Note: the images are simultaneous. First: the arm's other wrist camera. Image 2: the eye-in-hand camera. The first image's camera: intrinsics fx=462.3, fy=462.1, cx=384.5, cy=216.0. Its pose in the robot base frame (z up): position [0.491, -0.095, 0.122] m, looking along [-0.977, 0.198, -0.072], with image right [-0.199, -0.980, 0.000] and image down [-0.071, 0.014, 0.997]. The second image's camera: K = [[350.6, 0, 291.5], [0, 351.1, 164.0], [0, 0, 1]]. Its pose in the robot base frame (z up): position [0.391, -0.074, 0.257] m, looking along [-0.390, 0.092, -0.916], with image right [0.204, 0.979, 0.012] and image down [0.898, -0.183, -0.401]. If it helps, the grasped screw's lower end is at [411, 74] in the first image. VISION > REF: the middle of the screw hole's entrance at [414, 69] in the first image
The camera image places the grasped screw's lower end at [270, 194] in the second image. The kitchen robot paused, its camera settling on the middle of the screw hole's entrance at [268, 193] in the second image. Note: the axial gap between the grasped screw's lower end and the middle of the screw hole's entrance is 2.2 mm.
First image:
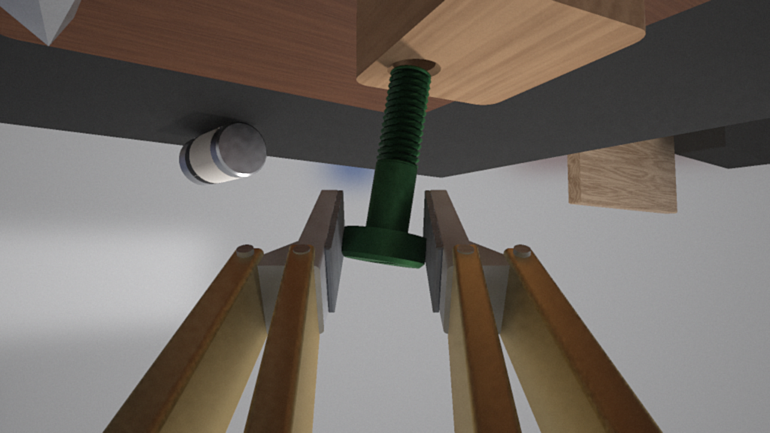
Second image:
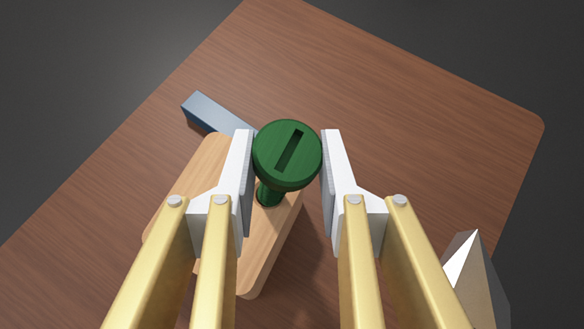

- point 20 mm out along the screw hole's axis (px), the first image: [414, 121]
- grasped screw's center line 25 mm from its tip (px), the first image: [401, 137]
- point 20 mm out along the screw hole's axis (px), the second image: [266, 181]
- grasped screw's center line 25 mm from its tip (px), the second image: [275, 182]
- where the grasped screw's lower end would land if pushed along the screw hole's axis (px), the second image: [270, 195]
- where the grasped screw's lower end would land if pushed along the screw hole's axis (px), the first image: [411, 68]

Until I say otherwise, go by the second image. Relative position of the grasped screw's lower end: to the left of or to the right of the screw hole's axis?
right

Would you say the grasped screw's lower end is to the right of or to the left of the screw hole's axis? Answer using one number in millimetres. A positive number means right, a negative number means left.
1.0

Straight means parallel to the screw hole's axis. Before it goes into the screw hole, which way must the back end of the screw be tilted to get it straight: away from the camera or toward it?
The back end must be tilted 5.3° away from the camera.

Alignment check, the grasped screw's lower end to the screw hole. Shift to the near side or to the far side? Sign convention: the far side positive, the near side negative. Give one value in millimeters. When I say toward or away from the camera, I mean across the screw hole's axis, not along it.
1.6

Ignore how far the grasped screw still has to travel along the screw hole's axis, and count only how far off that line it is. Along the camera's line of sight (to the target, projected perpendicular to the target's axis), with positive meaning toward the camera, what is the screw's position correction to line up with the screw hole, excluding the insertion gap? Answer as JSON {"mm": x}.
{"mm": -1.6}

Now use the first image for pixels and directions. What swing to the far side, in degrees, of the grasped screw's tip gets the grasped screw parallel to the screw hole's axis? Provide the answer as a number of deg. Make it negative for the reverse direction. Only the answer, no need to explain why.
-4.5

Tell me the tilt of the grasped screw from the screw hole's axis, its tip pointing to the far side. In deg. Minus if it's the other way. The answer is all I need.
4.5
